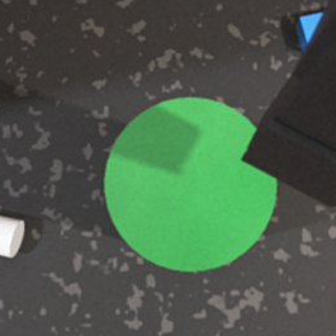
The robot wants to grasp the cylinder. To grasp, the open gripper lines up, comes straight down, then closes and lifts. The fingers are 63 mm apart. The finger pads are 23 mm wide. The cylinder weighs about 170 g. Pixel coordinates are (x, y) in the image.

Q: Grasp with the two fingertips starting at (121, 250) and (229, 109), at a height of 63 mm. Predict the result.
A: It's held firmly, and lifts cleanly.
